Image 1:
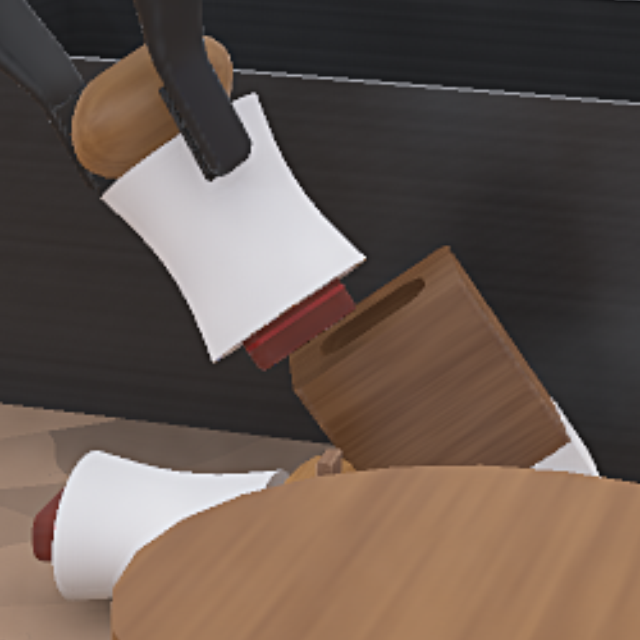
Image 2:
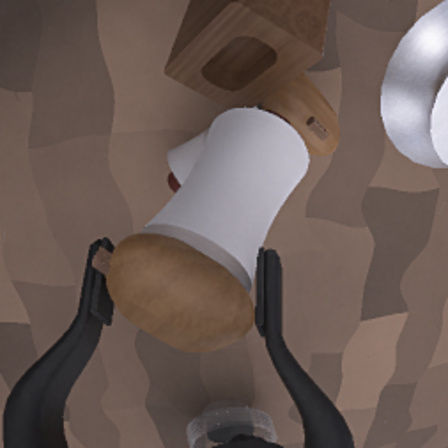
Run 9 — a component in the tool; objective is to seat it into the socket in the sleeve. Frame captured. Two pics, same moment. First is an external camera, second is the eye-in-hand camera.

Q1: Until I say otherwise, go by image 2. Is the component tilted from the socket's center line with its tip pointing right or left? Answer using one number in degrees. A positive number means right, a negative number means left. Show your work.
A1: Tip at [266, 134]
50 mm back along its center line: [173, 301]
If it were straight, that would be at [235, 330]
The difference has a component of 65.9 px left
At about 4.87 px/mm, that's 65.9 / 4.87 = 13.5 mm
Its rear end leans asin(13.5 / 50) = 16° that way, so its tip points right
So: +16
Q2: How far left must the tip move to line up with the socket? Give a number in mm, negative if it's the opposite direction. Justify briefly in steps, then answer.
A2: Tip at [266, 134], socket at [237, 65]
Gap along the axis ≈ 7.5 mm
Pushed straight in, it lands at [271, 110]
Its miss has a component of 42.1 px right
Scale that way ≈ 4.01 px/mm
Offset = 42.1 / 4.01 = 10.5 mm
So: +10.5
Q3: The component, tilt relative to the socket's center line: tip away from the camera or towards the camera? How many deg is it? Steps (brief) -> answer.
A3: If it were straight, the component would be seen about 60° from end-on
It's seen about 53° from end-on
Its rear end leans 60 - 53 = 7° towards the camera, so its tip points away from the camera
So: away, 7°
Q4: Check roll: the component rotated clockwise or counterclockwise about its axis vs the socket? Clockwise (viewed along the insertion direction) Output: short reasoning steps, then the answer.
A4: Across its tip, its midline runs from [252, 125] to [280, 143]
Matched to the socket, that would run from [254, 123] to [278, 145]
So it's rolled about 13° counterclockwise
So: counterclockwise
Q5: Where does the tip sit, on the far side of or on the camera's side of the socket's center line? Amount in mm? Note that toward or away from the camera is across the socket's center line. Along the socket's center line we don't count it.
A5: far side, 15.7 mm
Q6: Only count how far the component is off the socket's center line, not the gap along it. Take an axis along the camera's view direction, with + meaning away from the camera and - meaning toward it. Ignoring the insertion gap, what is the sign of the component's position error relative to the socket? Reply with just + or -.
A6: +
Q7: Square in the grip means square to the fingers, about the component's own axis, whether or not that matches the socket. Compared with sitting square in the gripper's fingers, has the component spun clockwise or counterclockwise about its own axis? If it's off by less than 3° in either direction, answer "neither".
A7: clockwise
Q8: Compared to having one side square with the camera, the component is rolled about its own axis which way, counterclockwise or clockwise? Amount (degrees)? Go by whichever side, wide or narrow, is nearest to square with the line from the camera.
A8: clockwise, 5°
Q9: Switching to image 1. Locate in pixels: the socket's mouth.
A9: [371, 316]
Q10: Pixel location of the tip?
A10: [309, 340]
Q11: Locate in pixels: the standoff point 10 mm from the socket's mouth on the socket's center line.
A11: [341, 273]
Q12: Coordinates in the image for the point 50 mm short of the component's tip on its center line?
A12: [147, 100]
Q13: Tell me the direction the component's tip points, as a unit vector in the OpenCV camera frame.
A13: [0.56, 0.82, 0.10]
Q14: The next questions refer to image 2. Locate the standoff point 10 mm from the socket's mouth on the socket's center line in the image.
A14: [229, 99]
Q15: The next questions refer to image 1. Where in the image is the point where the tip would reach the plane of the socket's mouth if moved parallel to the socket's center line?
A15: [334, 373]
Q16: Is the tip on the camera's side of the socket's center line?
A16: yes
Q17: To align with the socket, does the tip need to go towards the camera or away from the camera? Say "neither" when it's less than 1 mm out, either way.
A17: away
